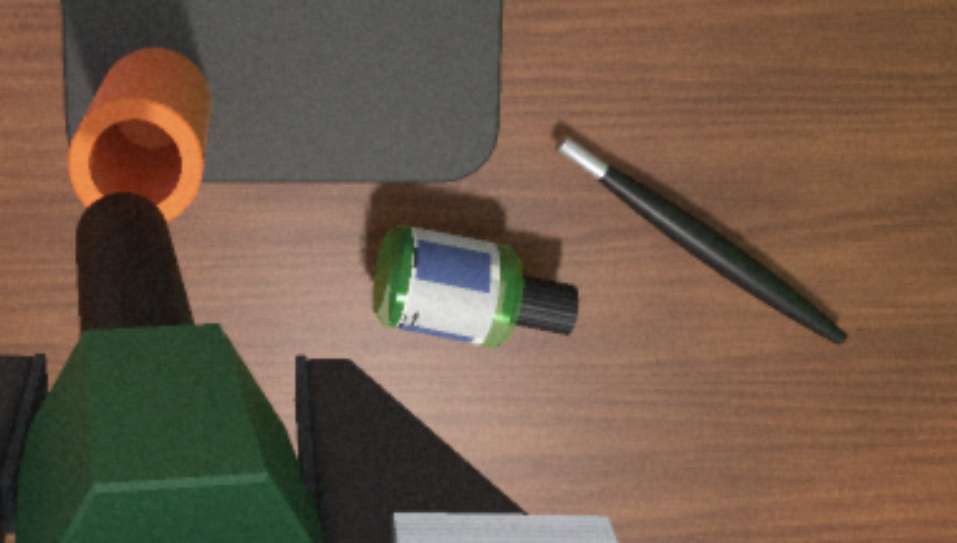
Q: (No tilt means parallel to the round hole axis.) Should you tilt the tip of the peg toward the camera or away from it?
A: toward
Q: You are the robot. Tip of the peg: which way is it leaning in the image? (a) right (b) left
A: b
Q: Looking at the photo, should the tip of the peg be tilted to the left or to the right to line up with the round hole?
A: To the right.
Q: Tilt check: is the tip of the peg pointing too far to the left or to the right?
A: left
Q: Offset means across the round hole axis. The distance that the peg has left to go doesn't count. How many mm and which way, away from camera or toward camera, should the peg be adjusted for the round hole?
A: 4 mm toward the camera.
